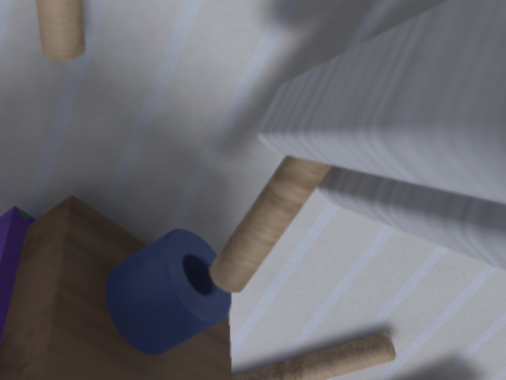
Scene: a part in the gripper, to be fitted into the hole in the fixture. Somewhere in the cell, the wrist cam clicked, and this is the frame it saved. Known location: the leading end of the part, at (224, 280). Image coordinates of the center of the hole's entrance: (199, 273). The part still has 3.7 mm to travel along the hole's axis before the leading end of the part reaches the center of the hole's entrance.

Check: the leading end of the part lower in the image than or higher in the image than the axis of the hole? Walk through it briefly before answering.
Tip at (224, 280), hole at (199, 273)
Gap along the axis ≈ 3.7 mm
Pushed straight in, it lands at (204, 292)
Its miss has a component of 18.8 px down in the image
Scale that way ≈ 7.39 px/mm
Offset = 18.8 / 7.39 = 2.5 mm
Final answer: lower
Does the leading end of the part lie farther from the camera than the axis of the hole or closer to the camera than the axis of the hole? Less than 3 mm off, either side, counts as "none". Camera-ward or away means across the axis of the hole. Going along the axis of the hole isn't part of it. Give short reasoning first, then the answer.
Tip at (224, 280), hole at (199, 273)
Gap along the axis ≈ 3.7 mm
Pushed straight in, it lands at (204, 292)
Its miss has a component of 5.7 px closer to the camera
Scale that way ≈ 3.91 px/mm
Offset = 5.7 / 3.91 = 1.5 mm
Final answer: none
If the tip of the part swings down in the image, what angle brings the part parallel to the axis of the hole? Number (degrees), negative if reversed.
-21
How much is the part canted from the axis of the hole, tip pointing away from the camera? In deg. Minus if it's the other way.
4
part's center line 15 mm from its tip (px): (283, 197)
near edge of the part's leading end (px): (217, 285)
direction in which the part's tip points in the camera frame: [-0.48, 0.78, 0.41]
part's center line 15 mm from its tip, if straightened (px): (314, 228)
